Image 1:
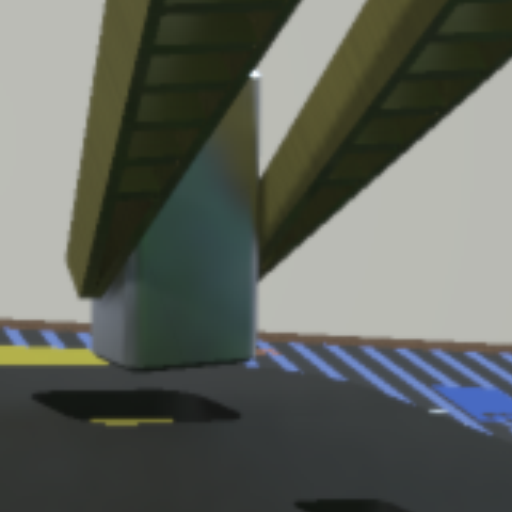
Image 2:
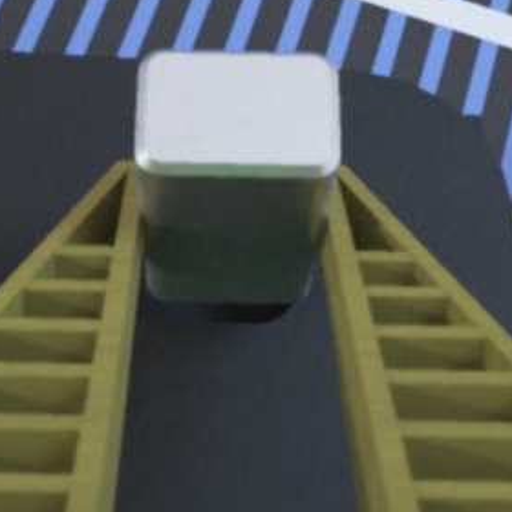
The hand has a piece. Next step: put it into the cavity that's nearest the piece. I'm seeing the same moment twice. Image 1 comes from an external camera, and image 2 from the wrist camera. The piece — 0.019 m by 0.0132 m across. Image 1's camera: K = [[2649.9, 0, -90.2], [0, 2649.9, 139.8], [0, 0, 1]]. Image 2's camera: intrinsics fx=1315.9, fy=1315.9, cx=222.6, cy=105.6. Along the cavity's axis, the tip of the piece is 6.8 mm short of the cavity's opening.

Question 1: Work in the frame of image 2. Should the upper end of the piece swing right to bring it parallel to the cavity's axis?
Yes
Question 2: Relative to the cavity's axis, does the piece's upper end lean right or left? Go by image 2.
Left
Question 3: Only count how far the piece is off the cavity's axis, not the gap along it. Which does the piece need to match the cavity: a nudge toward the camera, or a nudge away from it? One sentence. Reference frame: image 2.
It needs a nudge away from the camera.
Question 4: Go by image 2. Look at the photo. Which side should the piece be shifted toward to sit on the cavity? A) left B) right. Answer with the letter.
A
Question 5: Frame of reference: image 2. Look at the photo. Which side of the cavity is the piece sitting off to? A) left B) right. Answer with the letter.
B
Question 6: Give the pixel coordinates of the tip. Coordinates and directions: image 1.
(173, 359)
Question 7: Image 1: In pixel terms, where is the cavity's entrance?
(135, 405)
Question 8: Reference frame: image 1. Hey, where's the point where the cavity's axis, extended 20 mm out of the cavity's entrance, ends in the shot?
(147, 253)
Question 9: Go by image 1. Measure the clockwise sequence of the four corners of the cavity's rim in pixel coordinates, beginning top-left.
(17, 391), (186, 388), (257, 420), (81, 424)
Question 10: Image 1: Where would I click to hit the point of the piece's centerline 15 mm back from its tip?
(174, 243)
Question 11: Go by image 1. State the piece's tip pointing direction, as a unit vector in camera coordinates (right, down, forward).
[0.00, 0.99, 0.13]
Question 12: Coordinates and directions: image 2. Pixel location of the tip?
(228, 252)
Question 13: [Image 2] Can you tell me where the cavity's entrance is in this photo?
(197, 246)
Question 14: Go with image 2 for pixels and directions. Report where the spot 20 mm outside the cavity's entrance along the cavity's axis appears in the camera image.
(211, 182)
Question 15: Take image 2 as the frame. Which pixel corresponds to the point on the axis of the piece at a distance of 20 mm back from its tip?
(233, 184)
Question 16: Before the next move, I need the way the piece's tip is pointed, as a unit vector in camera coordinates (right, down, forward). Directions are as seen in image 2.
[-0.02, 0.46, 0.89]
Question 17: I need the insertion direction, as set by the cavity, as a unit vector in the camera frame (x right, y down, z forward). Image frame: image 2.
[-0.09, 0.45, 0.89]
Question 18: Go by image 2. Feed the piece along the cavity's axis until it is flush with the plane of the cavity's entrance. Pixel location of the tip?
(223, 271)
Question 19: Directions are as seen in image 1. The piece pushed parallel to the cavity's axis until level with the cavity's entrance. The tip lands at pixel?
(169, 410)
